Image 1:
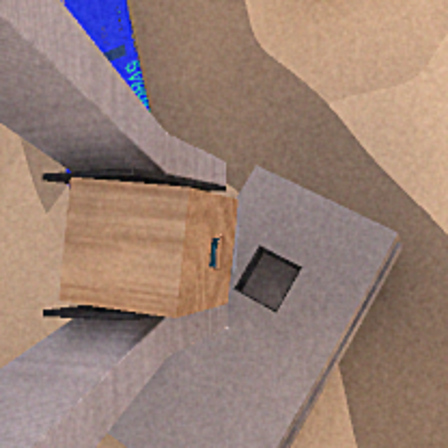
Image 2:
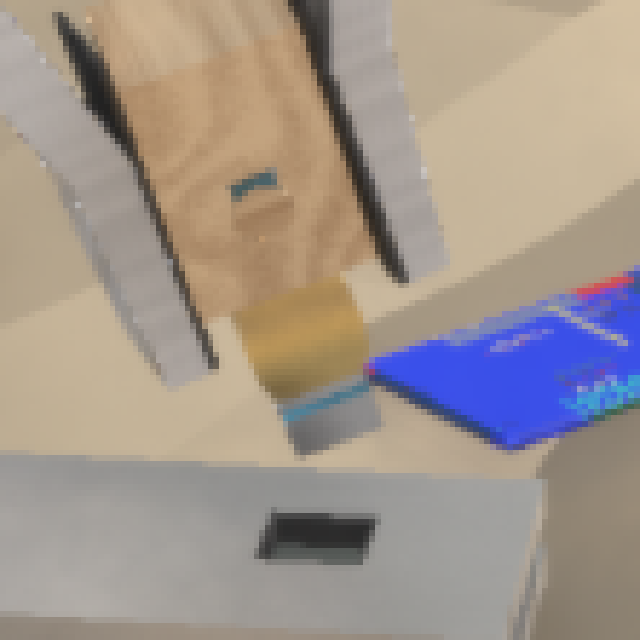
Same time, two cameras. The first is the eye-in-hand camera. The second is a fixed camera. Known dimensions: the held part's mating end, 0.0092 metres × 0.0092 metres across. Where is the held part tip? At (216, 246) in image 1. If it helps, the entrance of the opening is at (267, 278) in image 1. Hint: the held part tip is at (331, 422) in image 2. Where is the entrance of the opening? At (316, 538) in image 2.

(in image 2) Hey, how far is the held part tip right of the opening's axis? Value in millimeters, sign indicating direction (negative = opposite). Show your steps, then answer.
Tip at (331, 422), opening at (316, 538)
Gap along the axis ≈ 7.9 mm
Pushed straight in, it lands at (332, 493)
Its miss has a component of 17.3 px right
Scale that way ≈ 10.02 px/mm
Offset = 17.3 / 10.02 = 1.7 mm
So: 1.7

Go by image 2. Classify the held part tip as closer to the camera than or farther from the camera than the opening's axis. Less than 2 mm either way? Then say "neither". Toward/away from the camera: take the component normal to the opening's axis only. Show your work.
Image 2: tip at (331, 422), opening at (316, 538)
Image 1: tip at (216, 246), opening at (267, 278)
Let g be the gap along the axis, d the offset away from image 2's camera, and s the offset to the right in image 2
s ≈ 1.7 mm
In image 2 it looks 11.5 mm out along the axis: 0.9 g + 0.44 d = 11.5
In image 1 it looks 12.1 mm out along the axis: 0.36 g + 0.85 d + 0.39 s = 12.1
Solving: g = 7.8 mm, d = 10.1 mm
So: farther

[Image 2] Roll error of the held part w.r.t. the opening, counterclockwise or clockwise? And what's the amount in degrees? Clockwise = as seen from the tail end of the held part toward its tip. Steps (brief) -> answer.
Across its tip, its midline runs from (290, 437) to (371, 406)
Matched to the opening, that would run from (289, 429) to (372, 415)
So it's rolled about 21° counterclockwise
So: counterclockwise, 21°

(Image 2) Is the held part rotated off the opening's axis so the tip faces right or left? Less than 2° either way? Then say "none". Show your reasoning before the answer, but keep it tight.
Tip at (331, 422)
30 mm back along its center line: (244, 176)
If it were straight, that would be at (324, 144)
The difference has a component of 80.3 px left
At about 10.2 px/mm, that's 80.3 / 10.2 = 7.9 mm
Its tail end leans asin(7.9 / 30) = 15° that way, so its tip points right
So: right

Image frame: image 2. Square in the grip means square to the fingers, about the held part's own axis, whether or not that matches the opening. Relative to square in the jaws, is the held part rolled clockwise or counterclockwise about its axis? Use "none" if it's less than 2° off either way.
clockwise

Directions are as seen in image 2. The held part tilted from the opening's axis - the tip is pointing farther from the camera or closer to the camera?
farther

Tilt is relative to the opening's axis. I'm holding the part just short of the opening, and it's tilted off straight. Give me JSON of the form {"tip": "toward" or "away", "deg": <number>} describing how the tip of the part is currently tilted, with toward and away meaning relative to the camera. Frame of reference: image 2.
{"tip": "away", "deg": 9}
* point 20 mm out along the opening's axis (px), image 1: (239, 250)
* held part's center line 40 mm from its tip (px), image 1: (144, 245)
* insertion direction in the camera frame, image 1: [0.25, 0.29, 0.92]
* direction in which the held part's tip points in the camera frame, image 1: [0.20, 0.00, 0.98]
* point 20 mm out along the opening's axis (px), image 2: (312, 353)
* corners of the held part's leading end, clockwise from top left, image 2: (281, 416), (361, 385), (381, 428), (300, 459)
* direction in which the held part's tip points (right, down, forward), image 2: [0.29, 0.84, 0.45]
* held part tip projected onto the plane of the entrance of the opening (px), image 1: (228, 256)

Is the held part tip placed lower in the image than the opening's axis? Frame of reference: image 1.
no

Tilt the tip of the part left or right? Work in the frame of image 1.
Right
